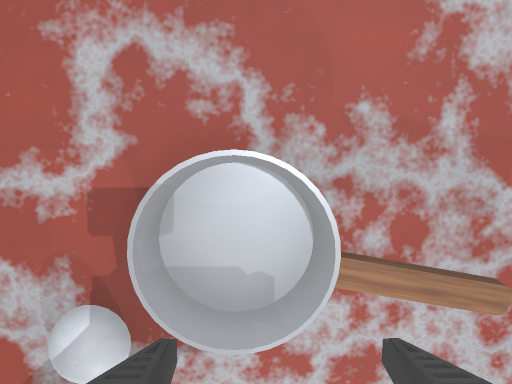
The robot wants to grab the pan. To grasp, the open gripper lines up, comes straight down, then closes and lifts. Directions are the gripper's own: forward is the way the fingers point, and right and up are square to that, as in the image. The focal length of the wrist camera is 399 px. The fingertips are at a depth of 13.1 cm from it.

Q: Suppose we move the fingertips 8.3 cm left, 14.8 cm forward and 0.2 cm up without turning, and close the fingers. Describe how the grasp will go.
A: It swings in the fingers, since they grip too far from its center of mass.

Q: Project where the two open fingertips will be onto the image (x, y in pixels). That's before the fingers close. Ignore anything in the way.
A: (94, 227) and (192, 228)

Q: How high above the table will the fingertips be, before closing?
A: 2.6 cm
